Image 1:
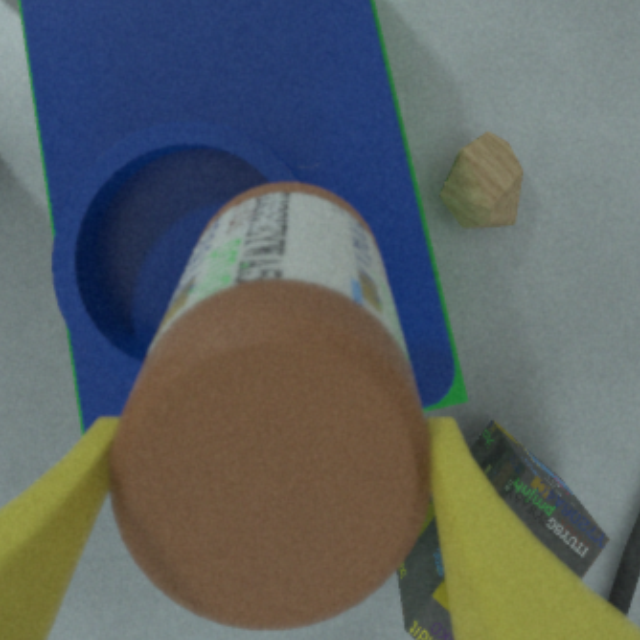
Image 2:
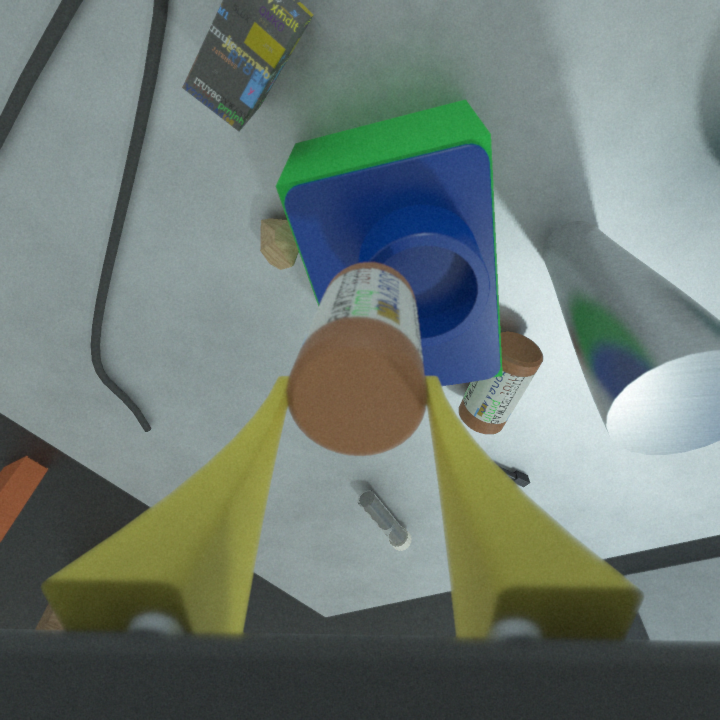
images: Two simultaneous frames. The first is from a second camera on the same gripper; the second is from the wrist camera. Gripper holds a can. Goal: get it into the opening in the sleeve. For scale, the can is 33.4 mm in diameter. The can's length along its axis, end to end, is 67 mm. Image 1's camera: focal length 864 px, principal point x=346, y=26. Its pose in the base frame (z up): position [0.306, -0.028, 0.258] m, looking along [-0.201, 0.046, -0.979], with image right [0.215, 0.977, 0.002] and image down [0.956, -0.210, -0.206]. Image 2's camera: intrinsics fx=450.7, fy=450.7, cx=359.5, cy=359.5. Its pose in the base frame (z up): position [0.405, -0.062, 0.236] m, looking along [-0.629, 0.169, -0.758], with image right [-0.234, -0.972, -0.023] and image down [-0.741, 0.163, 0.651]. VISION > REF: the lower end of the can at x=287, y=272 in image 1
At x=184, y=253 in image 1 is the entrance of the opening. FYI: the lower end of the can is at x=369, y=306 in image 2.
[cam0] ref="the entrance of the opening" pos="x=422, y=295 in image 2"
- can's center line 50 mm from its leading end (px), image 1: x=277, y=405
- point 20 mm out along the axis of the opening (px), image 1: x=162, y=260
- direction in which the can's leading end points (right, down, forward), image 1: [-0.04, -0.04, 1.00]
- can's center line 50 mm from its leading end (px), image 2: x=360, y=370
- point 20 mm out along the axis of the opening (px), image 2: x=427, y=326
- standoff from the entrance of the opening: 11 mm
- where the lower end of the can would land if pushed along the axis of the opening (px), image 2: x=369, y=290
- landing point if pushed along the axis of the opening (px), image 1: x=291, y=268
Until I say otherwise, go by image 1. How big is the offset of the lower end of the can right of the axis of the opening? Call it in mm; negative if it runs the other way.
+20
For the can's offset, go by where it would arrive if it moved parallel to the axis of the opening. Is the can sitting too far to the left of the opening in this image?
No
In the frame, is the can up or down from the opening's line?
It's down from the line in the frame.
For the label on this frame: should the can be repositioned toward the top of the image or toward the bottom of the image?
Top
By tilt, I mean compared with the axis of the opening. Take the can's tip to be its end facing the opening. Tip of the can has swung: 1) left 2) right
1
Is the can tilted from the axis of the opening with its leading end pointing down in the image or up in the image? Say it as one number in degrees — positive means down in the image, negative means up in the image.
-14
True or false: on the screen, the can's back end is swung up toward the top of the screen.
False
